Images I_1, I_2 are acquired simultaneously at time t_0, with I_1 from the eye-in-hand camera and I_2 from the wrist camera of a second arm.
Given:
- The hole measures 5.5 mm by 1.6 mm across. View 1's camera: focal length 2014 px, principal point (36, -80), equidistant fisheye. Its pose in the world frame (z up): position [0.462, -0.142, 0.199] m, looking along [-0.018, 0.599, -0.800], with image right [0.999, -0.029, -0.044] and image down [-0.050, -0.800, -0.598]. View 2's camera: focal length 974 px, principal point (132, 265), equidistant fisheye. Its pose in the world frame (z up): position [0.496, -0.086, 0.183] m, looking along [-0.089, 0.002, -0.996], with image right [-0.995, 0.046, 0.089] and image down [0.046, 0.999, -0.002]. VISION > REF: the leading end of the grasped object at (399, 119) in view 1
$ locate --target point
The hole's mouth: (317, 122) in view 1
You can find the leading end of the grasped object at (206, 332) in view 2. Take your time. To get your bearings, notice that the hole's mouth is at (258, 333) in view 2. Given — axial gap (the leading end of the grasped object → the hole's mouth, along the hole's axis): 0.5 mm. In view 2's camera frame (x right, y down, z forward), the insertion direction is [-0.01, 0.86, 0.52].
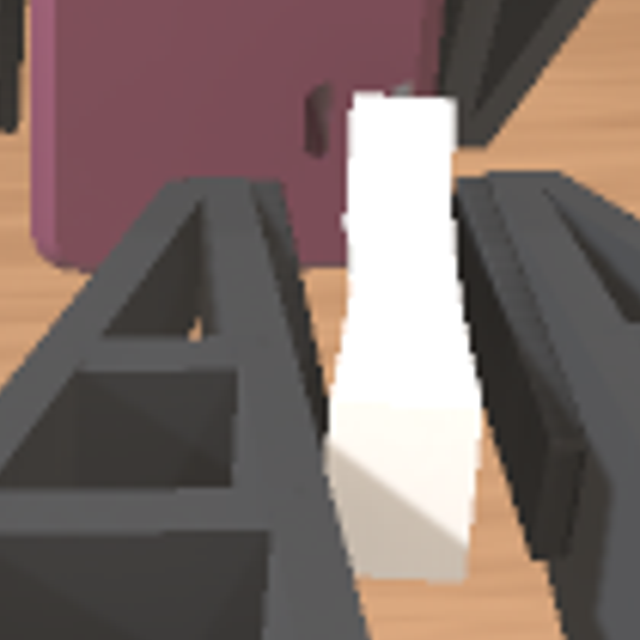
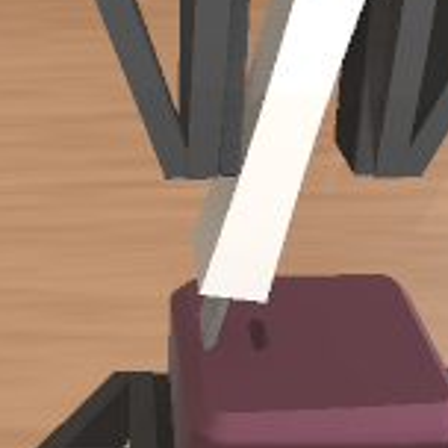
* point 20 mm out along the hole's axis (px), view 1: (364, 296)
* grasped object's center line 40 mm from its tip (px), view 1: (399, 397)
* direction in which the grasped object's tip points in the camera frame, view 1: [0.17, -0.21, 0.96]
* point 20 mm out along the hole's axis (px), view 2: (275, 139)
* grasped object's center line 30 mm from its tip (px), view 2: (298, 52)
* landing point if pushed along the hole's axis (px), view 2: (206, 337)
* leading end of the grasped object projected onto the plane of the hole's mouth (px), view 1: (398, 115)
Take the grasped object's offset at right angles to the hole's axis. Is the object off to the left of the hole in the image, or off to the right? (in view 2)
It's off to the left.
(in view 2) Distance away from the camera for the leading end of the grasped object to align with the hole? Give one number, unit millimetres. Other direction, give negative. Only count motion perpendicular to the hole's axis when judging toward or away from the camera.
+1
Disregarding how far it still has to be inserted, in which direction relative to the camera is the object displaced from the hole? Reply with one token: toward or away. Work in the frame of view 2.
toward
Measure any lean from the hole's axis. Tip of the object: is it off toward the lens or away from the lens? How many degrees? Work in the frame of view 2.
Away from the lens, 8°
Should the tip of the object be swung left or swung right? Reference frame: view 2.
It should be swung right.
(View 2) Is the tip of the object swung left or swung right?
It's swung left.
